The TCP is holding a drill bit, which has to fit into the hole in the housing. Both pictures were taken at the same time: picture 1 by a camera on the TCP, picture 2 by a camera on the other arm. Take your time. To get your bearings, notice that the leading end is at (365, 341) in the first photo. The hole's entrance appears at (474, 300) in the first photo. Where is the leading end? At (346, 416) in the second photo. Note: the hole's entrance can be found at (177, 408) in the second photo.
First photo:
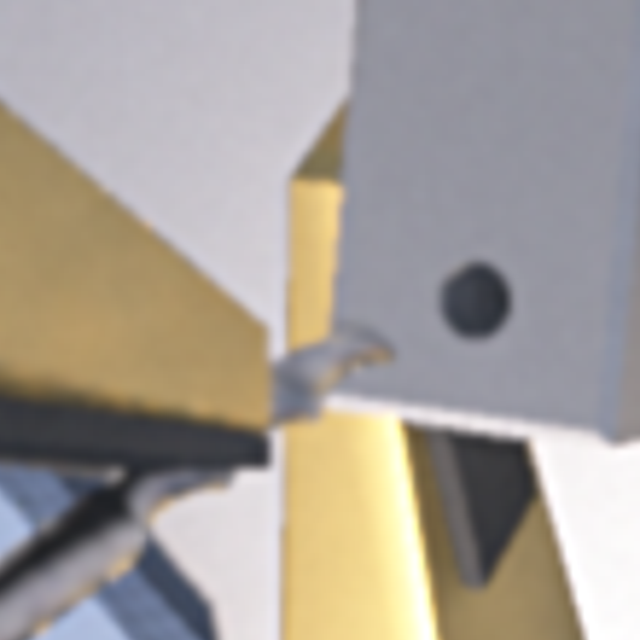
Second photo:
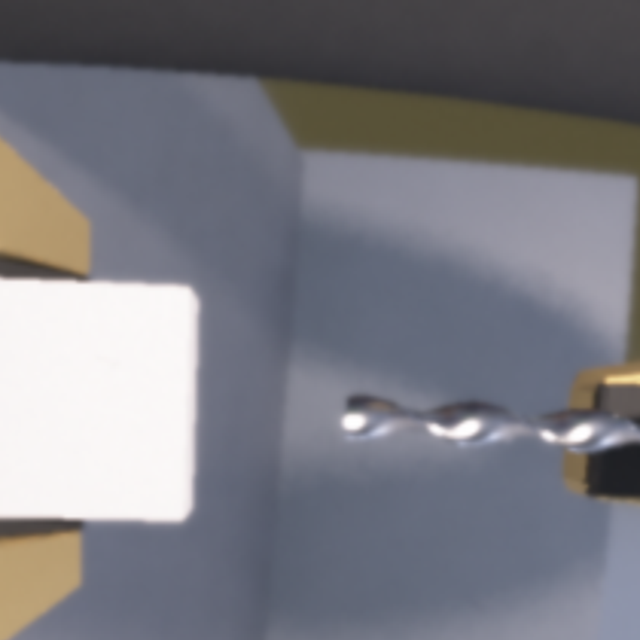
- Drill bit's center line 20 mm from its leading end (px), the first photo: (194, 466)
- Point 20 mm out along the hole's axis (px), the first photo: (321, 318)
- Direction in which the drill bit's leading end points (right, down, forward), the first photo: [0.43, -0.41, 0.81]
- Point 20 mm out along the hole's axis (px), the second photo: (395, 415)
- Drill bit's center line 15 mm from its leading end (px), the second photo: (513, 426)
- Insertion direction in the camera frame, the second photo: [-0.98, -0.03, -0.19]
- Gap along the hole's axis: 15 mm
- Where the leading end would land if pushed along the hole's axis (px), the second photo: (181, 411)
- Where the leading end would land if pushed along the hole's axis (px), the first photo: (476, 326)
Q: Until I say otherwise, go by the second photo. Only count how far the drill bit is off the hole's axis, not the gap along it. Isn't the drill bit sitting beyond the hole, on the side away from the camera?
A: No
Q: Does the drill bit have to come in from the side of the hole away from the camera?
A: No
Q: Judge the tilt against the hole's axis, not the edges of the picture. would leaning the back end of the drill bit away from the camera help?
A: yes
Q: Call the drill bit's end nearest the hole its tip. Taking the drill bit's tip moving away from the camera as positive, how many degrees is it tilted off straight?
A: 14°
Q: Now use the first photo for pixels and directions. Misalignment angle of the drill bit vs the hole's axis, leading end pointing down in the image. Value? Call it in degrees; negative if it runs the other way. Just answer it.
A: -14
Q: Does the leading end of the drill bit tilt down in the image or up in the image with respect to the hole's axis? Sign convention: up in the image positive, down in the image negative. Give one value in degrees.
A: 14
